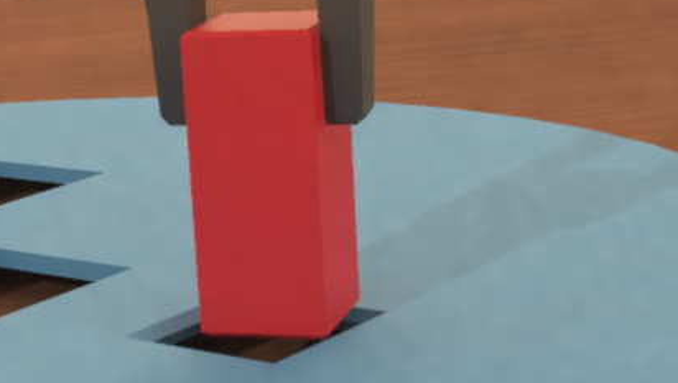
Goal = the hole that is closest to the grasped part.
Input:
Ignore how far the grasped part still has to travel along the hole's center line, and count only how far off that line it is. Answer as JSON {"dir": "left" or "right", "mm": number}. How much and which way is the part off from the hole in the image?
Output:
{"dir": "right", "mm": 3.3}
